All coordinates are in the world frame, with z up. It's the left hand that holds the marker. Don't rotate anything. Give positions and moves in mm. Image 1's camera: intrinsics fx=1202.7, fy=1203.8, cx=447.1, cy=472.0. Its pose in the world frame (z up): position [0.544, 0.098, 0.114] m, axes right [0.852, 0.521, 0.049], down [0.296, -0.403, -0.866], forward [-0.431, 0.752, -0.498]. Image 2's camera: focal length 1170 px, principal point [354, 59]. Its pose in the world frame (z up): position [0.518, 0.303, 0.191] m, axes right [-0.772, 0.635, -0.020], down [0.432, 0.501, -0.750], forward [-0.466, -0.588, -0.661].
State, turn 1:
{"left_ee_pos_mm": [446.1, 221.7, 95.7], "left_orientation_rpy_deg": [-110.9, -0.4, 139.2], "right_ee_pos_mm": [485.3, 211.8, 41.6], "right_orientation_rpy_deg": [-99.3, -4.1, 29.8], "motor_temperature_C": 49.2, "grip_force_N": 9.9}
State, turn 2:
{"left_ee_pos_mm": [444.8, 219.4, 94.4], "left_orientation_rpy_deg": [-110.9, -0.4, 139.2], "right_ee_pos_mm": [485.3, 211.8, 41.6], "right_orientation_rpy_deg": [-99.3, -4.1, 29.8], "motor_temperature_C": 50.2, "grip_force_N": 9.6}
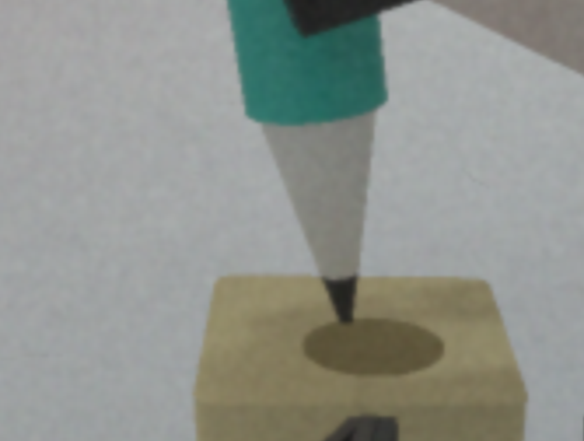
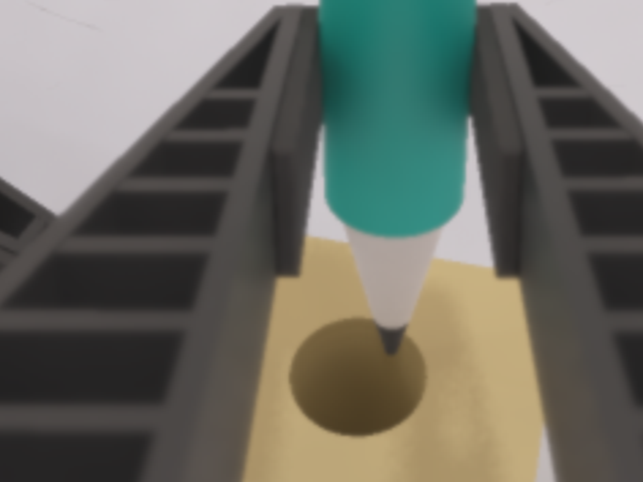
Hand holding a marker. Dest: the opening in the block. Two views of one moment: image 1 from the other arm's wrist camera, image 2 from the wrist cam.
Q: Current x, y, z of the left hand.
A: [444.8, 219.4, 94.4]
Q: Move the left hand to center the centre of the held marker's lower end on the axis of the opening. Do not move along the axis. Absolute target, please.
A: [450.3, 218.4, 94.4]
